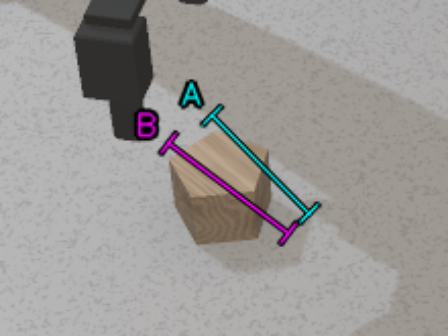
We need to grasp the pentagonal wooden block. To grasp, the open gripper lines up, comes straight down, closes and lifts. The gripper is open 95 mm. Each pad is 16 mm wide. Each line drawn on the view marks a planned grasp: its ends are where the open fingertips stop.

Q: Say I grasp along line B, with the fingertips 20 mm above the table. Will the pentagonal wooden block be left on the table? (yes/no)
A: no
